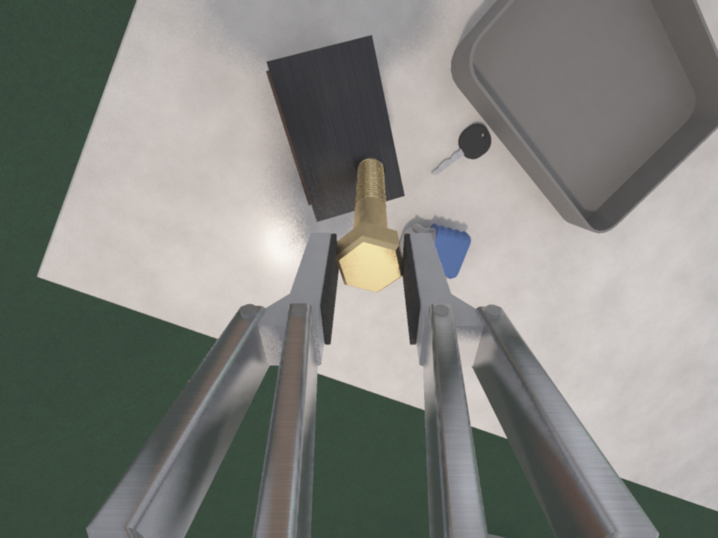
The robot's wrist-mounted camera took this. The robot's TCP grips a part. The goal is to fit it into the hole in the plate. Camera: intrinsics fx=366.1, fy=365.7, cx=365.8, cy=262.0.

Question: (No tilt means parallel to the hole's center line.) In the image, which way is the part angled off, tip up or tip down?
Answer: Tip up
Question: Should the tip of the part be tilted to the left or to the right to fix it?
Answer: The tip should be tilted to the left.
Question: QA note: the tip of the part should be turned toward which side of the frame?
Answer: Left
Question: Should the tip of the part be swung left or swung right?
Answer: It should be swung left.
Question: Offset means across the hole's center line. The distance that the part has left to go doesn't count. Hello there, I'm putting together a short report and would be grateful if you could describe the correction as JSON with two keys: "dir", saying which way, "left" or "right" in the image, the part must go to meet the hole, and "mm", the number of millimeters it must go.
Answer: {"dir": "right", "mm": 1.4}
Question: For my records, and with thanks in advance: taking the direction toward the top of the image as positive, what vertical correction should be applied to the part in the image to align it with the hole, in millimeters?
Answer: -0.9 mm
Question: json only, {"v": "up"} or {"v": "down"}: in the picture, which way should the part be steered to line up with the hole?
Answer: {"v": "down"}
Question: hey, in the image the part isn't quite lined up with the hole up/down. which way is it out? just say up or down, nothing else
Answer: up
